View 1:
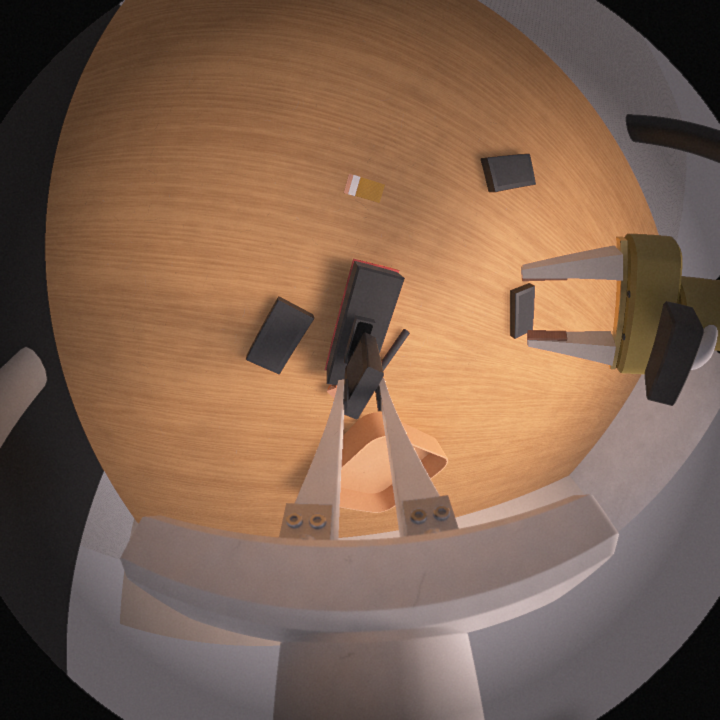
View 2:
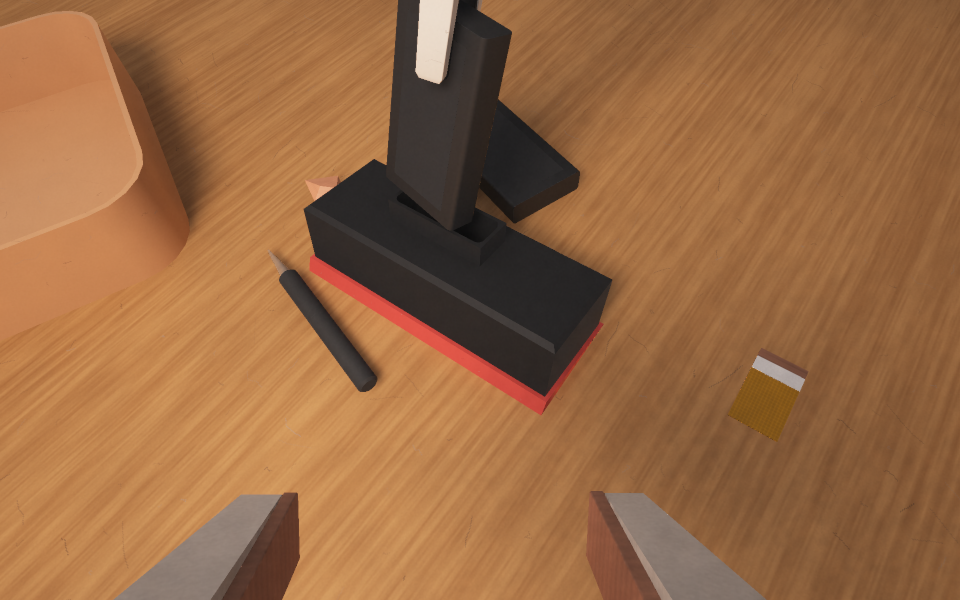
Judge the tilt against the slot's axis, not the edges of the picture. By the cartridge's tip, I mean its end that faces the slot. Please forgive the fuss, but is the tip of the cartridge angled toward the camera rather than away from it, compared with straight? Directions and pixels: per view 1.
No

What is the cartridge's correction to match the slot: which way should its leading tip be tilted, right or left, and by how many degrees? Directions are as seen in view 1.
Left, 4.0 degrees

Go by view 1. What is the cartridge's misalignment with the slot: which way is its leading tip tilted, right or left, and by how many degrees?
Right, 4.0 degrees

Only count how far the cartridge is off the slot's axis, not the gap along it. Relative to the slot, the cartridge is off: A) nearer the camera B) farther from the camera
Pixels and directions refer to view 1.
B

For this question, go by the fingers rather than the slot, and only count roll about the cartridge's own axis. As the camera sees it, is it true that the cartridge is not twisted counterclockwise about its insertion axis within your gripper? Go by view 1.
Yes

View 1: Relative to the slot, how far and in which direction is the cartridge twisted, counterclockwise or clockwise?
It's twisted 11.7° clockwise.

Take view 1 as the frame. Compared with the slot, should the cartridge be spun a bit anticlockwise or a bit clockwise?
anticlockwise

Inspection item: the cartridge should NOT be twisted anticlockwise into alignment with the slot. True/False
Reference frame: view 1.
False
